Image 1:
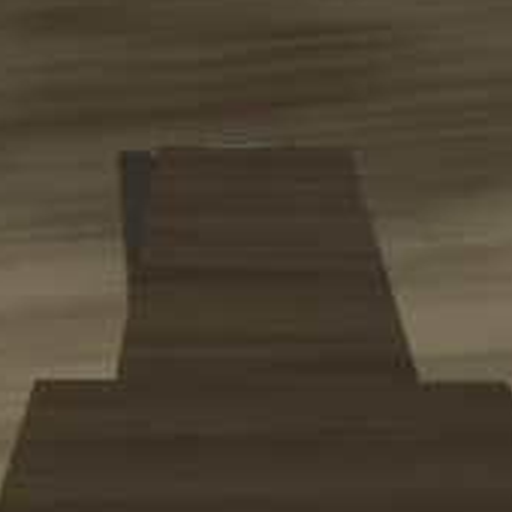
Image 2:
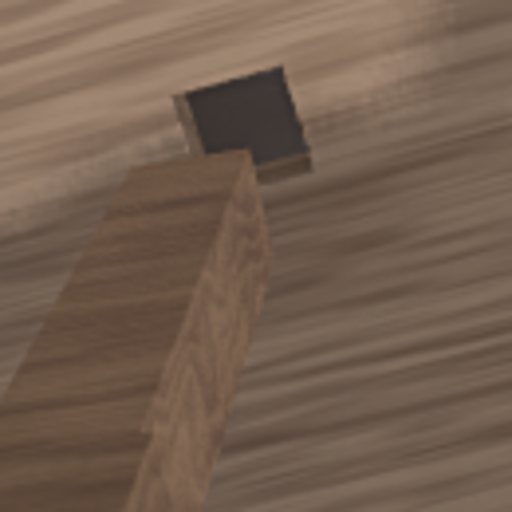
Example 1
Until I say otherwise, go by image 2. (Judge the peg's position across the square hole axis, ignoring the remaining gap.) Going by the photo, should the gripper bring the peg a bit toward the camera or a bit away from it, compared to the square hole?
A bit toward the camera, 4.5 mm.
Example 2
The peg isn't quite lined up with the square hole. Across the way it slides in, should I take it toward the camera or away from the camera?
toward
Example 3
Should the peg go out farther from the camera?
No
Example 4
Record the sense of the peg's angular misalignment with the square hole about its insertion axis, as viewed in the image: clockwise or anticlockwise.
clockwise
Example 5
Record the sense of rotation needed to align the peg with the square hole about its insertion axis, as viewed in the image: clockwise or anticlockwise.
anticlockwise
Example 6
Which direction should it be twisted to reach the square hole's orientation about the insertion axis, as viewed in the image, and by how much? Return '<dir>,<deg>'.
counterclockwise,5
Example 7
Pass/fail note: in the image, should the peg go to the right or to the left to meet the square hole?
To the right
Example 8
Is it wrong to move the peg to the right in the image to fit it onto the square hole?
No
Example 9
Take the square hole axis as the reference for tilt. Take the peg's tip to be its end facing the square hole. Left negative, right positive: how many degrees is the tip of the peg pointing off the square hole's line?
3°
